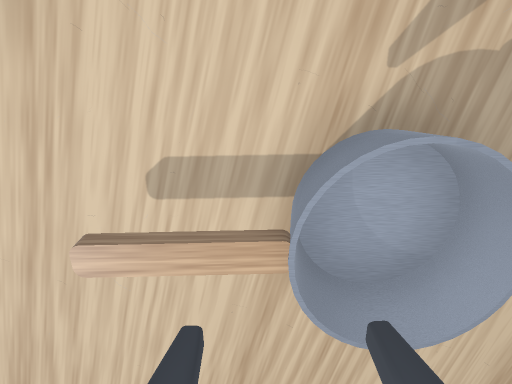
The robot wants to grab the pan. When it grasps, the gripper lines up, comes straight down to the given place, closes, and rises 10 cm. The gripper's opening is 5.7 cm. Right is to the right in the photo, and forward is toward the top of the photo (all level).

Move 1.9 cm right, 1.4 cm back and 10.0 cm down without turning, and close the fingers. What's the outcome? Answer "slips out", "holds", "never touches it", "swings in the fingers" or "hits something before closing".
hits something before closing

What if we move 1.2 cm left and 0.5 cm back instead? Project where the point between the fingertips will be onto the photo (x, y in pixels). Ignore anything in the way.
(250, 344)

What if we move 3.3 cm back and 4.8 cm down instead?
(274, 312)

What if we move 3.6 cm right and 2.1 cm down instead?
(367, 293)

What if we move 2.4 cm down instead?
(279, 290)
